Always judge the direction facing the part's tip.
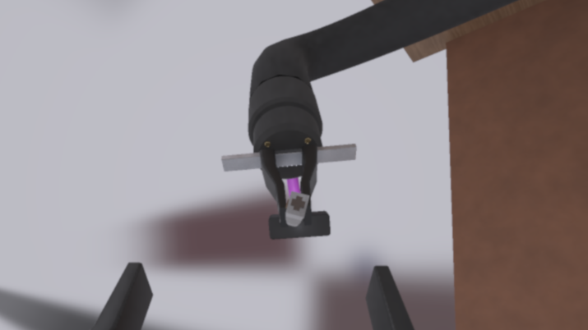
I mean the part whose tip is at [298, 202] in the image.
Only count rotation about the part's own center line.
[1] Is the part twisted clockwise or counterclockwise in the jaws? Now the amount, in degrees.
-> clockwise, 19.4°
